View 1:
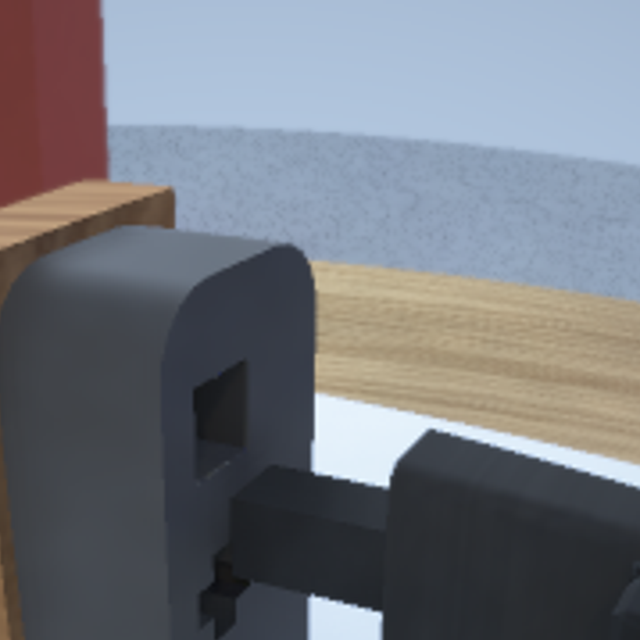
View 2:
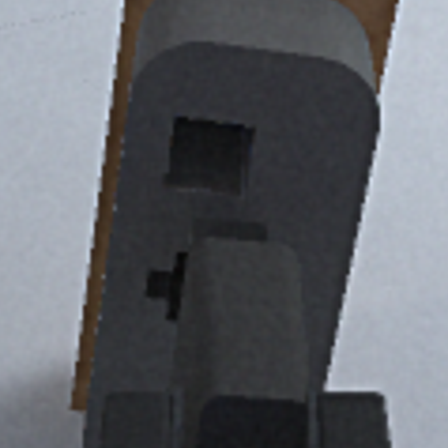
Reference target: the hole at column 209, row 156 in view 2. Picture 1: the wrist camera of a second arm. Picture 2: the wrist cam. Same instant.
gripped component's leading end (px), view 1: (250, 519)
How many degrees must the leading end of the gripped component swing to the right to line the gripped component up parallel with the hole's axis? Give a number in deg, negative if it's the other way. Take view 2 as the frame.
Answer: 3.1
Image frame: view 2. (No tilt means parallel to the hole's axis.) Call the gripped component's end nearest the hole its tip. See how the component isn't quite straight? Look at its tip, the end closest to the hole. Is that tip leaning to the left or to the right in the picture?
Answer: Left
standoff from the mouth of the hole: 1.0 mm
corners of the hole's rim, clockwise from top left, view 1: (194, 390), (246, 360), (247, 449), (197, 483)
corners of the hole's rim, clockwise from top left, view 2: (175, 116), (254, 127), (242, 196), (164, 186)
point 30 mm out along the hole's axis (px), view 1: (499, 483)
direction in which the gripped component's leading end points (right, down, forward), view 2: [-0.06, -0.43, 0.90]
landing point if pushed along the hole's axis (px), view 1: (241, 517)
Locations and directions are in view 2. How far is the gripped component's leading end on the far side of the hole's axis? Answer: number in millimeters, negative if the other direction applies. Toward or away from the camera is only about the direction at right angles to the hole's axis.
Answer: 13.2
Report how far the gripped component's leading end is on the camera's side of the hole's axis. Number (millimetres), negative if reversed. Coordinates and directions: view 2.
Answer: -13.2
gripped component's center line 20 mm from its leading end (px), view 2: (232, 338)
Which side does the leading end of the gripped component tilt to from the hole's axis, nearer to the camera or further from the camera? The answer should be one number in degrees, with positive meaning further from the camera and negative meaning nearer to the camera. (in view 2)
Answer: -0.3
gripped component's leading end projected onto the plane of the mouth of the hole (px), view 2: (224, 245)
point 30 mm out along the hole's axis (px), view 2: (205, 285)
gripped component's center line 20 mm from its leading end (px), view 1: (422, 558)
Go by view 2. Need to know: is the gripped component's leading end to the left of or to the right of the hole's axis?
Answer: right
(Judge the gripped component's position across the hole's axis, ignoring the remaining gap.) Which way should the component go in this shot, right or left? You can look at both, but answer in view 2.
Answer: It should go left.
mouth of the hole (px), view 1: (222, 420)
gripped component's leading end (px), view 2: (224, 249)
